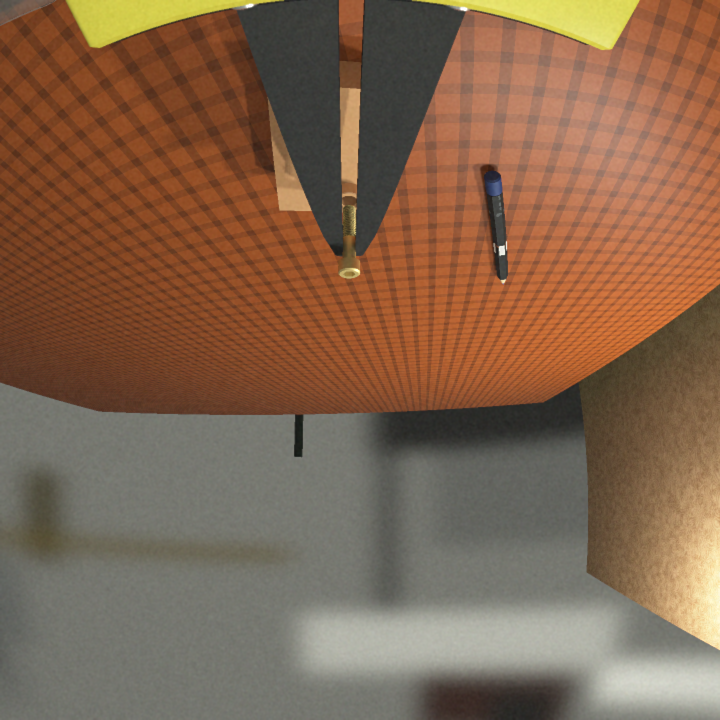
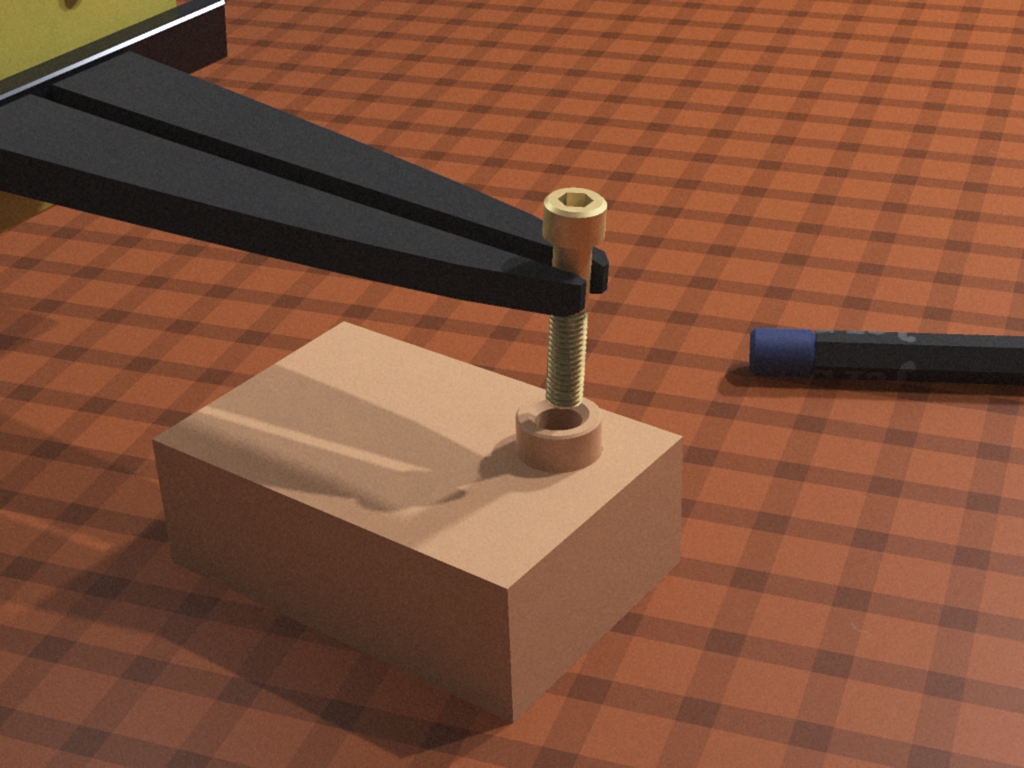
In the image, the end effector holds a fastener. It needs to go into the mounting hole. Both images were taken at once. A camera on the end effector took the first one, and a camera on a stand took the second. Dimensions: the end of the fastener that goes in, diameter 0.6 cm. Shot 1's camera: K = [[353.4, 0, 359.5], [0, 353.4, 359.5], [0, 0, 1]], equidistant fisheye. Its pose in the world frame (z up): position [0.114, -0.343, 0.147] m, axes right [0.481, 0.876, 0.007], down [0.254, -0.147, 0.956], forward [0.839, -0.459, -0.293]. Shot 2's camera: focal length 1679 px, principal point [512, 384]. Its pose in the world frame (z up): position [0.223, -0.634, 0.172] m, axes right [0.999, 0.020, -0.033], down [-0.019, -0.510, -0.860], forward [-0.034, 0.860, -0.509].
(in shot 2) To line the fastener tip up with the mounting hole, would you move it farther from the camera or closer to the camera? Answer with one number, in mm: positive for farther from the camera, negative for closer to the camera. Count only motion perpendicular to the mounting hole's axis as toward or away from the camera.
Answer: 0.2

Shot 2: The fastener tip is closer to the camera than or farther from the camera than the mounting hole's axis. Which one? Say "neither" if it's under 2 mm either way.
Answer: neither

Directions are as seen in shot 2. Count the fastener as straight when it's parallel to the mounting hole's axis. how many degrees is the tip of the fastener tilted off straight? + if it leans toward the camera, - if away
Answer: -2°

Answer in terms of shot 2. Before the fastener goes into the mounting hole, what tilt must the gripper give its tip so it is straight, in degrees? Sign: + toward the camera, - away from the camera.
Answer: +2°
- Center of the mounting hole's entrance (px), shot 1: [348, 202]
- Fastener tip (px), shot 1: [349, 208]
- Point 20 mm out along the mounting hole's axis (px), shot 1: [348, 236]
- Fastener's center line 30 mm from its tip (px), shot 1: [349, 263]
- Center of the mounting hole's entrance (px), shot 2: [558, 414]
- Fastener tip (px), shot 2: [563, 400]
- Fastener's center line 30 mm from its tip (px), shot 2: [573, 230]
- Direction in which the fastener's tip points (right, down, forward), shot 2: [-0.03, 0.84, 0.54]
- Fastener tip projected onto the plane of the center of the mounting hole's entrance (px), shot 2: [564, 414]
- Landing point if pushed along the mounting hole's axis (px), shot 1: [349, 204]

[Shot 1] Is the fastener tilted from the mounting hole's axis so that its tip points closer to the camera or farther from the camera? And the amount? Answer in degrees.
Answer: Closer, 4°

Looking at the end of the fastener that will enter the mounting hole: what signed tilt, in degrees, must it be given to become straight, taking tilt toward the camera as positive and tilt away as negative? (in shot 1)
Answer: -4°
